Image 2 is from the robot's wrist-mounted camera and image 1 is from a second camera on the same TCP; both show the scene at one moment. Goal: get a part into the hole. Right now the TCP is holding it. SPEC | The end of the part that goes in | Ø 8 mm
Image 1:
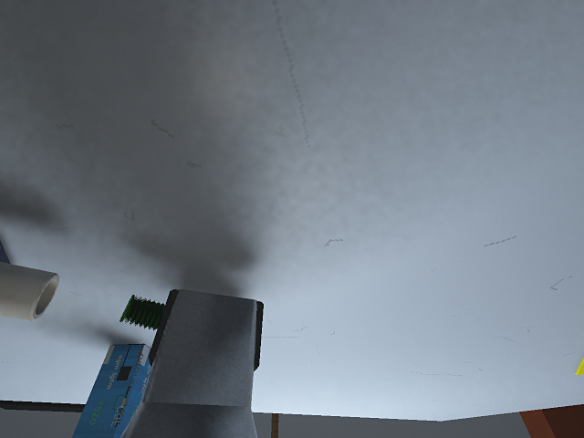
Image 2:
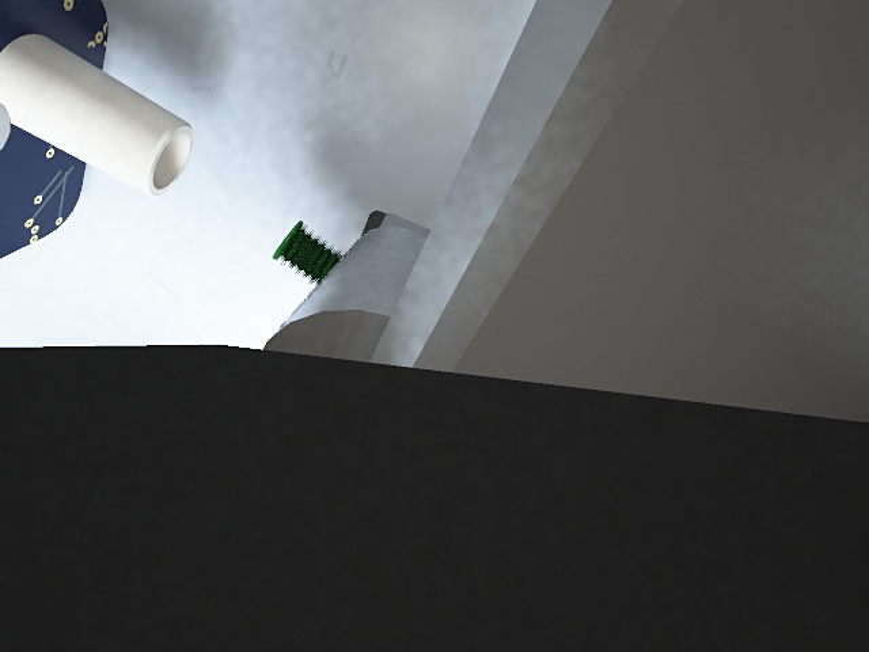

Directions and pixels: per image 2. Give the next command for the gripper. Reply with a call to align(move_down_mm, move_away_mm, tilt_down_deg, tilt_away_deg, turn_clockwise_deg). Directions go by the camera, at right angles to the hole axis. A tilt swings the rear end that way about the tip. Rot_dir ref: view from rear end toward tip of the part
align(-1.7, -2.8, -8, -1, 0)
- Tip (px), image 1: [126, 307]
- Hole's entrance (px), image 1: [46, 296]
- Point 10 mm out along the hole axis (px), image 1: [93, 304]
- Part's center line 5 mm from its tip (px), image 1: [144, 312]
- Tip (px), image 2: [286, 239]
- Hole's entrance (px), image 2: [172, 161]
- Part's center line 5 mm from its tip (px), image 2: [312, 258]
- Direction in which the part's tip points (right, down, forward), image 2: [-0.75, -0.57, -0.34]
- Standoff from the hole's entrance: 17.3 mm
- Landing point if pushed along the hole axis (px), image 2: [173, 176]
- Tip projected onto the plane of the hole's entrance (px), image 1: [52, 294]
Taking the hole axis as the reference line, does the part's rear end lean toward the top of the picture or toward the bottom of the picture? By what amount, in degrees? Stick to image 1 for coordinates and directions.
Down, 5°
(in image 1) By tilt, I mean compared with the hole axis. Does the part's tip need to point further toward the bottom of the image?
Yes
